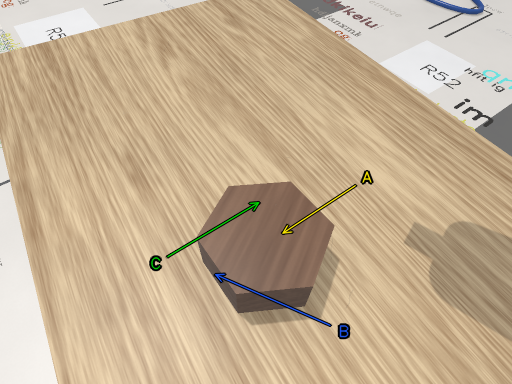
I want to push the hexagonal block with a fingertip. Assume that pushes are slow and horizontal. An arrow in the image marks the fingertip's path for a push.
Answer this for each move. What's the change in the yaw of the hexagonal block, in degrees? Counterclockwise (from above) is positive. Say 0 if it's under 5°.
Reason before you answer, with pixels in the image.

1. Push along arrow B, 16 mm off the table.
Center of mass: [265, 244]
Path: [330, 325] to [215, 274]
Looking along the push, its line passes 25 mm left of the center of mass.
Pushing on the left turns it clockwise.
Answer: -25
